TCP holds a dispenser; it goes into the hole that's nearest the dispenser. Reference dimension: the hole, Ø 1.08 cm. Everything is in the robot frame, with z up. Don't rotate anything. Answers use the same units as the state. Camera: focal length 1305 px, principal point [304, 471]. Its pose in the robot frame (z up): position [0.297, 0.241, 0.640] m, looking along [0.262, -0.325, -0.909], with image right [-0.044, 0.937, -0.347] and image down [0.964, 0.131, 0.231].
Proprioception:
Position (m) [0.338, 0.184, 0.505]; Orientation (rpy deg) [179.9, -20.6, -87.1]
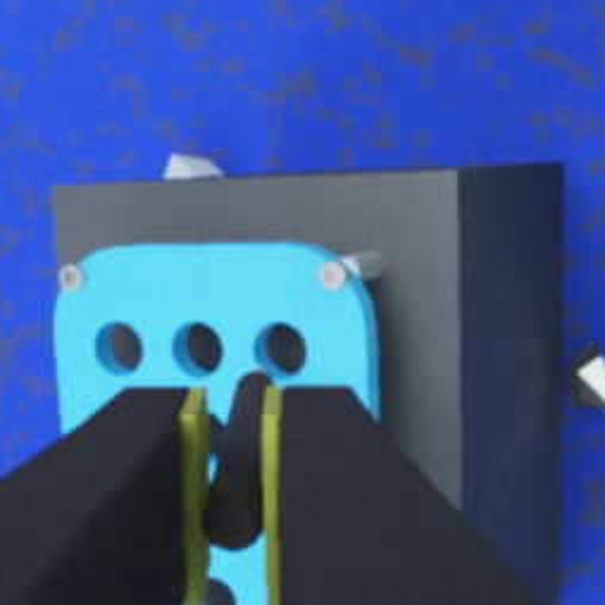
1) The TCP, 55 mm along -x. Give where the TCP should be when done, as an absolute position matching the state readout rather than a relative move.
[0.283, 0.184, 0.505]
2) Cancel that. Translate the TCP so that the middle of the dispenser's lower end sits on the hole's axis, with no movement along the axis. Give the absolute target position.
[0.336, 0.185, 0.505]
